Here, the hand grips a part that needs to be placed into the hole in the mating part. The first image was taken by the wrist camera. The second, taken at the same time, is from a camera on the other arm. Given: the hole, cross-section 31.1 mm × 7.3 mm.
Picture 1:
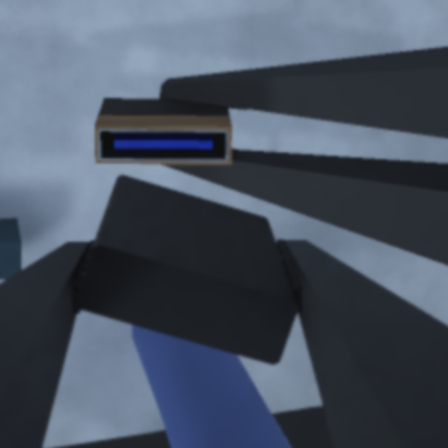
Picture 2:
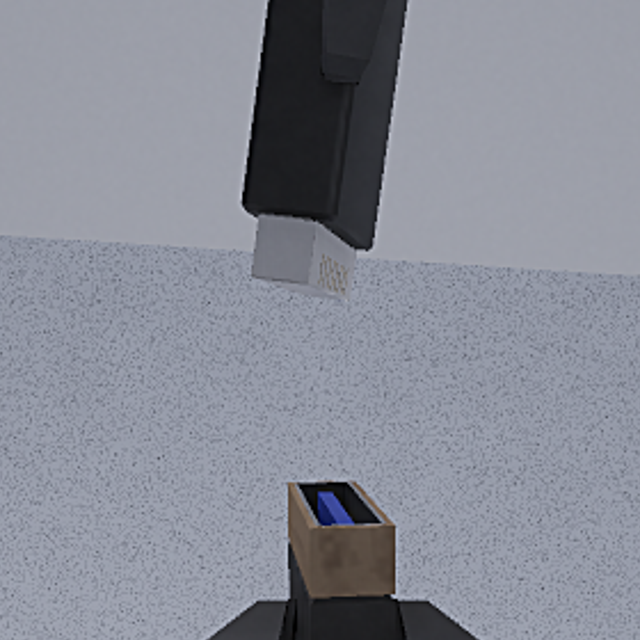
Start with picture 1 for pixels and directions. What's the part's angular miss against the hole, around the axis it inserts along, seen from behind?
16.5 degrees clockwise
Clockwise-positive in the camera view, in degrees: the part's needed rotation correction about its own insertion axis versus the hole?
-16.5°
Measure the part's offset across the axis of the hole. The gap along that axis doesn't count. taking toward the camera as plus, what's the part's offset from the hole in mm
-4 mm
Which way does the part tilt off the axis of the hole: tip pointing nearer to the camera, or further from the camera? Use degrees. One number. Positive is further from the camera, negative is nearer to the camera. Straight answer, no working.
8.6
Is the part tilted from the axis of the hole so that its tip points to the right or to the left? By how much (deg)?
0.5 degrees right
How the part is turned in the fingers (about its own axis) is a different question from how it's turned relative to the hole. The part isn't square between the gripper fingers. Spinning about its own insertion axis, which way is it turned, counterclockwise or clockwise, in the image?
clockwise
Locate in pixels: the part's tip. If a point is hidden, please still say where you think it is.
[186, 208]
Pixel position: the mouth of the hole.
[163, 145]
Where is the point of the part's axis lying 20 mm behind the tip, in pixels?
[187, 240]
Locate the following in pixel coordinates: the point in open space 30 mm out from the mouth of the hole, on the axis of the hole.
[159, 196]
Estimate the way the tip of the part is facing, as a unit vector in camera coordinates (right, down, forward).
[0.00, -0.15, 0.99]
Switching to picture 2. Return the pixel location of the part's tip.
[305, 291]
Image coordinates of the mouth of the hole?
[335, 501]
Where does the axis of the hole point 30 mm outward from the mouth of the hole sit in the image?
[332, 271]
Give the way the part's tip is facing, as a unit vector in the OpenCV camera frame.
[-0.14, 0.99, 0.07]
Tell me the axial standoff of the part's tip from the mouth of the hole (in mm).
27
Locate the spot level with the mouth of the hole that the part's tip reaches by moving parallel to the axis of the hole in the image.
[308, 510]
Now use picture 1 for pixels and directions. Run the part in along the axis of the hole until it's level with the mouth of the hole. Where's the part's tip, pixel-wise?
[186, 161]
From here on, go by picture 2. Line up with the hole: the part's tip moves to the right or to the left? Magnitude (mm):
3 mm right
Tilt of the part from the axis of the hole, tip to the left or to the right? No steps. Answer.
left
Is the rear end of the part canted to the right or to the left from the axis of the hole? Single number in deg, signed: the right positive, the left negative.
8.5
